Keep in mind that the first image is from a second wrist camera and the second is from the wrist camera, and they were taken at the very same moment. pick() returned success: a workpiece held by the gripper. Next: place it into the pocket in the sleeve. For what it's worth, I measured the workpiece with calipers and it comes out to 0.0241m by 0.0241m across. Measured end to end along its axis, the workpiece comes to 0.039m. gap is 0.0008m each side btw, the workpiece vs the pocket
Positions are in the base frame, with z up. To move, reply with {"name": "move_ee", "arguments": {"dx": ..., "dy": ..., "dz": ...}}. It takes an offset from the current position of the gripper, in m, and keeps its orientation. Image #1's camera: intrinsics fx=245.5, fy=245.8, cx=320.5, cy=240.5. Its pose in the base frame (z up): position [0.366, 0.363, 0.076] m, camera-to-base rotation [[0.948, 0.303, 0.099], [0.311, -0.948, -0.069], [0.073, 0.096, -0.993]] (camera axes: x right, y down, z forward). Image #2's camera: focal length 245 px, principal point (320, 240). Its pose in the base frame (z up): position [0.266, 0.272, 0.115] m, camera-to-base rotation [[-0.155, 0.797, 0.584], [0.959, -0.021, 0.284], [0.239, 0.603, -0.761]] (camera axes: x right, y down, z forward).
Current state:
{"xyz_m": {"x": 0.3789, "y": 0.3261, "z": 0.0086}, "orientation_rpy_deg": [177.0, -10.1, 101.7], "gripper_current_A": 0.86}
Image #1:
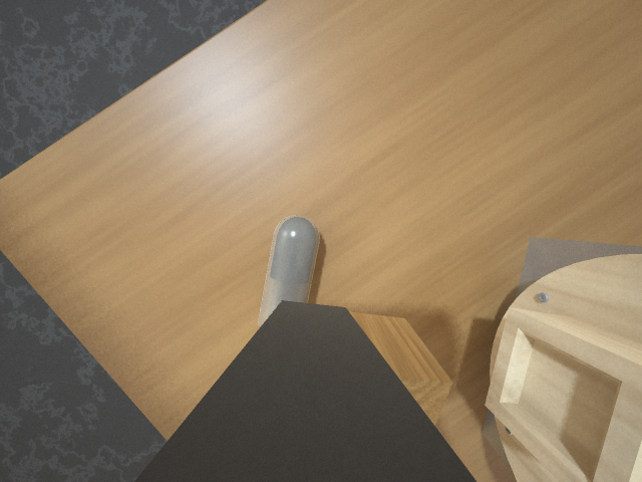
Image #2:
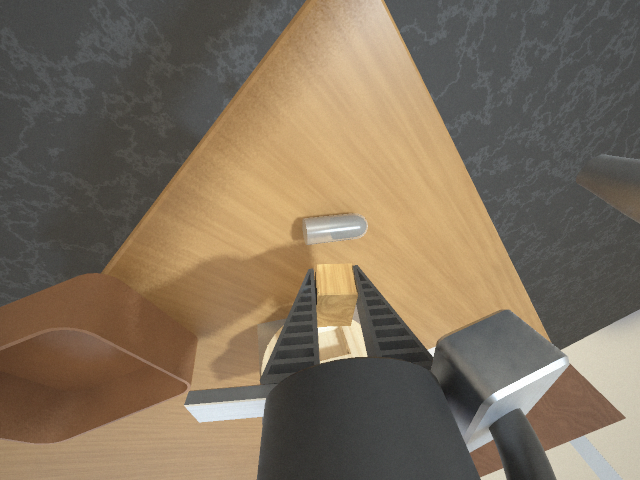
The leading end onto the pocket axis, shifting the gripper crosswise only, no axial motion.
{"name": "move_ee", "arguments": {"dx": -0.0001, "dy": 0.0006, "dz": -0.0007}}
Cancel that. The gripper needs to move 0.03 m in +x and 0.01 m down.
{"name": "move_ee", "arguments": {"dx": 0.0300, "dy": 0.0000, "dz": -0.0100}}
